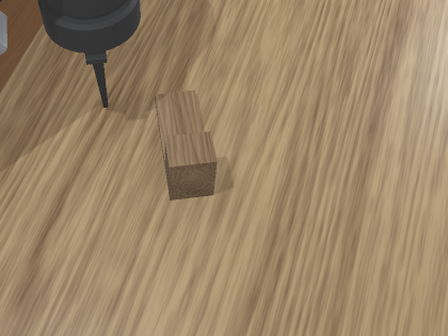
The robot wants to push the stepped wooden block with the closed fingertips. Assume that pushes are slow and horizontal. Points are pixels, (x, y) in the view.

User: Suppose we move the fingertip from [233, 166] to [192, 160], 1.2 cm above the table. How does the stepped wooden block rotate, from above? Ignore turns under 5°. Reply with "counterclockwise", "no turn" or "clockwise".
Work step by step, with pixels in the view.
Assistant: In the view, it goes mostly left.
The center of mass is at [186, 154]. Projected to the push's height, it's at [186, 159].
The push's line passes through the center of mass.
Pushing left, through the center of mass, slides it with almost no turn.
Answer: no turn
